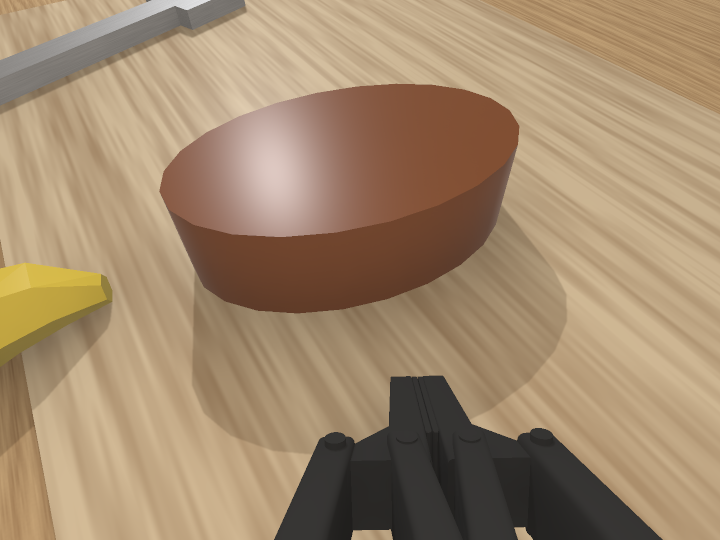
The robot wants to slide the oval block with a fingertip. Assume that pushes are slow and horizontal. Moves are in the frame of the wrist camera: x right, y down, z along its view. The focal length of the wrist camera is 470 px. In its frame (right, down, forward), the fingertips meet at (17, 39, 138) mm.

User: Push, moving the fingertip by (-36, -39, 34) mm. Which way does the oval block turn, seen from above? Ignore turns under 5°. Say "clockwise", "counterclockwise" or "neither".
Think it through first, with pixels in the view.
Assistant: The push goes from (417, 401) to (307, 268).
In the view, it goes mostly up.
The center of mass is at (350, 190). Projected to the push's height, it's at (351, 212).
The push's line passes left of the center of mass.
Pushing up, left of the center of mass, turns it clockwise.
Answer: clockwise
